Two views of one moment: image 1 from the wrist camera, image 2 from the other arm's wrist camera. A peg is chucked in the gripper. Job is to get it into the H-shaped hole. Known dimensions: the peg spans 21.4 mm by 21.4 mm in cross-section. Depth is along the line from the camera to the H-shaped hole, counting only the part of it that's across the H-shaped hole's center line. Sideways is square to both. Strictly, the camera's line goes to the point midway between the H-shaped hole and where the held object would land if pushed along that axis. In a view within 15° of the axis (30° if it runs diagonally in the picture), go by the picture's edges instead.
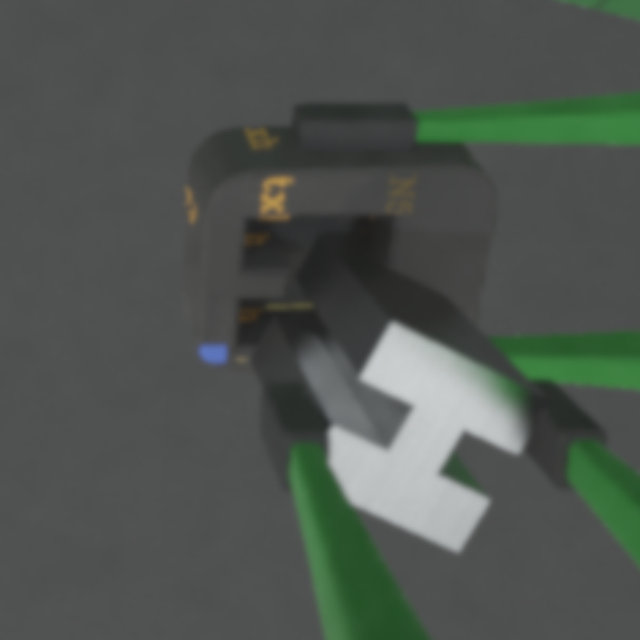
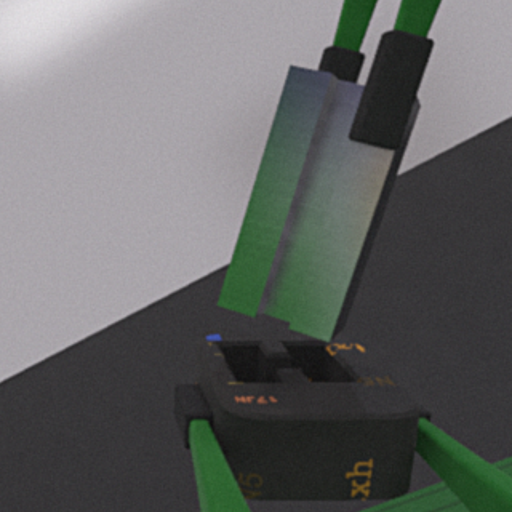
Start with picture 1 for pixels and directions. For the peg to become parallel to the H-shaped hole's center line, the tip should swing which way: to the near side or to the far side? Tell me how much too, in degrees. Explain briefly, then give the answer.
Tip at (347, 327)
30 mm back along its center line: (396, 397)
If it were straight, that would be at (405, 449)
The difference has a component of 46.3 px to the near side
At about 6.12 px/mm, that's 46.3 / 6.12 = 7.6 mm
Its back end leans asin(7.6 / 30) = 15° that way, so its tip points to the far side
Answer: Near side, 15 deg
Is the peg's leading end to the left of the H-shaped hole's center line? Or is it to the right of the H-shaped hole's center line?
Right
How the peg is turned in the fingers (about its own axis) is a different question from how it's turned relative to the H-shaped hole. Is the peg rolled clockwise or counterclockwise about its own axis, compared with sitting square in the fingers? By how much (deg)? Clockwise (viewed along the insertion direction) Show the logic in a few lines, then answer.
Across its tip, its midline runs from (312, 389) to (383, 264)
Square in the fingers, that would run from (343, 396) to (351, 257)
So it's rolled about 26° clockwise
Answer: Clockwise, 26 deg
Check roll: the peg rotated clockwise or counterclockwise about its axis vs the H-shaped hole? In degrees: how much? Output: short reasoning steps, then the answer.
Across its tip, its midline runs from (312, 389) to (383, 264)
Matched to the H-shaped hole, that would run from (343, 396) to (351, 257)
So it's rolled about 26° clockwise
Answer: Clockwise, 26 deg
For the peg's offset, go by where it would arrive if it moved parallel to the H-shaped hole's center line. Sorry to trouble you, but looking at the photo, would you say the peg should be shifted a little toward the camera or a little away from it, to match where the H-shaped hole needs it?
toward
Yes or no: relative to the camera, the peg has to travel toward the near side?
Yes
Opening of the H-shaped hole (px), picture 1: (315, 284)
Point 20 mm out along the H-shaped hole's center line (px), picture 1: (348, 355)
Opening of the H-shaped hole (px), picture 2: (284, 360)
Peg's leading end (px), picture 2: (282, 316)
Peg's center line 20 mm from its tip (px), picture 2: (315, 217)
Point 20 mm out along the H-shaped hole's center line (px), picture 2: (291, 264)
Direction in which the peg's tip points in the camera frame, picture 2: [-0.24, 0.94, 0.25]
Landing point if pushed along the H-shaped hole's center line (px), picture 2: (279, 364)
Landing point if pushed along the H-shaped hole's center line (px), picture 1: (331, 293)
